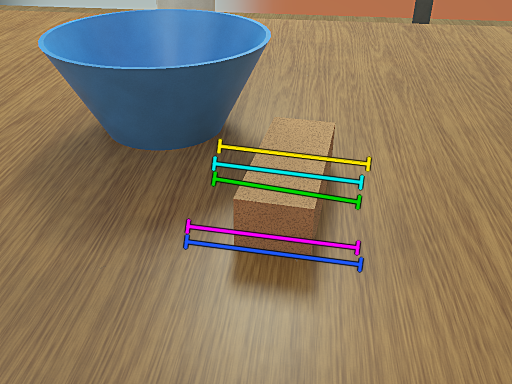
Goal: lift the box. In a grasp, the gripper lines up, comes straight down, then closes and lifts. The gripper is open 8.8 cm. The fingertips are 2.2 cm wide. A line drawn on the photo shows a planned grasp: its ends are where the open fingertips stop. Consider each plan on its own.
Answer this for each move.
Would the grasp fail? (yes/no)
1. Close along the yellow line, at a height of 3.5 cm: yes
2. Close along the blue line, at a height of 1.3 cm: yes
